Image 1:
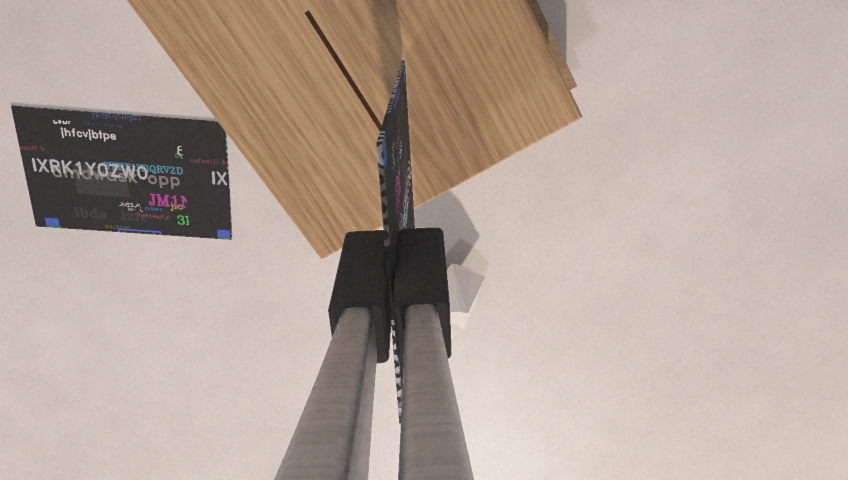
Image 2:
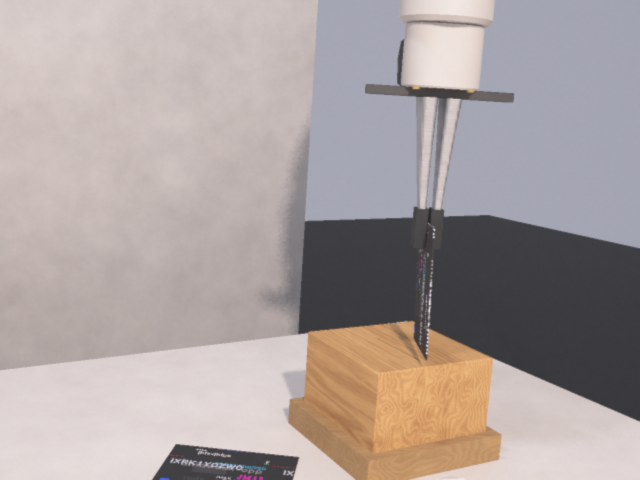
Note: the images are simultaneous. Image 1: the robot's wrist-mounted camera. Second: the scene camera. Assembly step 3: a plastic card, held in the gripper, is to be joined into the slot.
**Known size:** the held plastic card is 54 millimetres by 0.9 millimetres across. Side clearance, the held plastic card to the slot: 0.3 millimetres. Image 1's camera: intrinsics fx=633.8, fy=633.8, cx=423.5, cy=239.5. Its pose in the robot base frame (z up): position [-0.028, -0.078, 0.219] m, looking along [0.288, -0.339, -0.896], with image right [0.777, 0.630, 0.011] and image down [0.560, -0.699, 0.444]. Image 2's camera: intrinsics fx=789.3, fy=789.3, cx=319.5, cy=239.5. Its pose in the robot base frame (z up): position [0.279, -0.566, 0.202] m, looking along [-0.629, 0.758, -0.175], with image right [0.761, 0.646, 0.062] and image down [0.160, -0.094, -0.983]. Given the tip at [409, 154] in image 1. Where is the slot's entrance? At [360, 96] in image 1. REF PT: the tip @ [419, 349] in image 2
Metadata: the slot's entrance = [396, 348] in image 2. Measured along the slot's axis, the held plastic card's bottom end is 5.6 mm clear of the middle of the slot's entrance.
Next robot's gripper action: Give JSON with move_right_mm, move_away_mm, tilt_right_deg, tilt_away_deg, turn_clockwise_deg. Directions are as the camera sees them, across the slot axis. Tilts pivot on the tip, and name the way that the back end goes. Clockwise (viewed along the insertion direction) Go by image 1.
{"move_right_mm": -16.4, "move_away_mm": -13.1, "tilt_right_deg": 2, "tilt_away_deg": 2, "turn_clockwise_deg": -28}

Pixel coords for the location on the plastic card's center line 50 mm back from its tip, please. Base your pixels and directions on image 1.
[401, 218]

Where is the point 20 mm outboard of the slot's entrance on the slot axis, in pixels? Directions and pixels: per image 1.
[354, 115]

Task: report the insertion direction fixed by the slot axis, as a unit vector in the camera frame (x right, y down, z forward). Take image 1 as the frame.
[-0.01, -0.44, 0.90]

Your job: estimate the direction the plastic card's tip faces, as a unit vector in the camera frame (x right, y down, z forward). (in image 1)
[0.01, -0.41, 0.91]

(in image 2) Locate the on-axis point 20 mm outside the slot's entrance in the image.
[399, 320]

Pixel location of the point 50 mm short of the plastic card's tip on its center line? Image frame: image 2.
[424, 276]

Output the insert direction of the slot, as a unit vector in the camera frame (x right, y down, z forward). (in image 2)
[-0.06, 0.98, 0.17]

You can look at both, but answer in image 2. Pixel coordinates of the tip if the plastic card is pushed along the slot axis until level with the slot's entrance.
[419, 357]

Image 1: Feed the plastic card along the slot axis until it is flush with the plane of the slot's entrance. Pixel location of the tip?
[409, 148]

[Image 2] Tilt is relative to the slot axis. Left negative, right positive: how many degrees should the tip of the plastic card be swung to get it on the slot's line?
-2°
